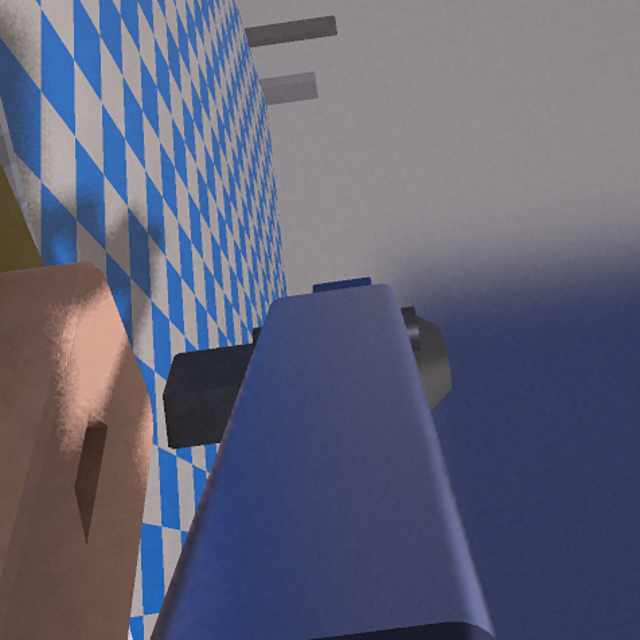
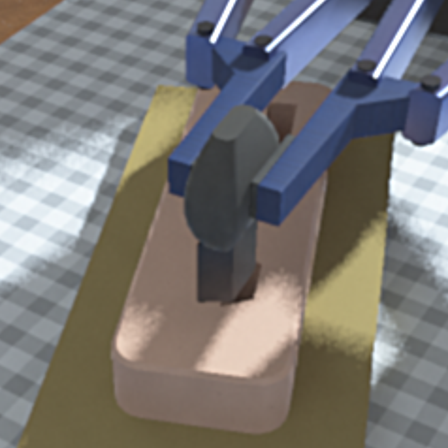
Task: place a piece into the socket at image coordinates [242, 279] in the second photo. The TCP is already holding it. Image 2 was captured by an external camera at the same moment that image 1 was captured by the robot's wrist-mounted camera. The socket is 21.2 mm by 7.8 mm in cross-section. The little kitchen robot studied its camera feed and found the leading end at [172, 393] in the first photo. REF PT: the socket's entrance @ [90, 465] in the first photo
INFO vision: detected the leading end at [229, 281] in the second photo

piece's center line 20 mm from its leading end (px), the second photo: [231, 212]
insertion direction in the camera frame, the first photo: [-0.99, 0.14, 0.02]
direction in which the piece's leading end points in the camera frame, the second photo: [0.03, 0.69, 0.72]
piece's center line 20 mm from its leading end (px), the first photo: [299, 376]
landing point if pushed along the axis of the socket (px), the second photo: [228, 315]
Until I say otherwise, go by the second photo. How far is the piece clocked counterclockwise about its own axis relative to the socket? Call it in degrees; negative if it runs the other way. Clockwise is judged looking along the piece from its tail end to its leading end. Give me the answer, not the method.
-16.1
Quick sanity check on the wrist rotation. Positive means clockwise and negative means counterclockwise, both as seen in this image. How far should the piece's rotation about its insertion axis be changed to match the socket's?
-16.1°
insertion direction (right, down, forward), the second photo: [0.03, 0.69, 0.72]
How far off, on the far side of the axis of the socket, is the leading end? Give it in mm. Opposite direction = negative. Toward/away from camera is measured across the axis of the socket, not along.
-12.9
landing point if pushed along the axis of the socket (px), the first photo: [105, 402]
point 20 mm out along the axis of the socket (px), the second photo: [245, 215]
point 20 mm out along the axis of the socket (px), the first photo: [227, 447]
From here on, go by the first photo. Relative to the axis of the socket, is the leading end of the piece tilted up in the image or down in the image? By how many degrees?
0.0°
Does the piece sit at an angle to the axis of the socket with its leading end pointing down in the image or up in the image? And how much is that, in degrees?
0.0°
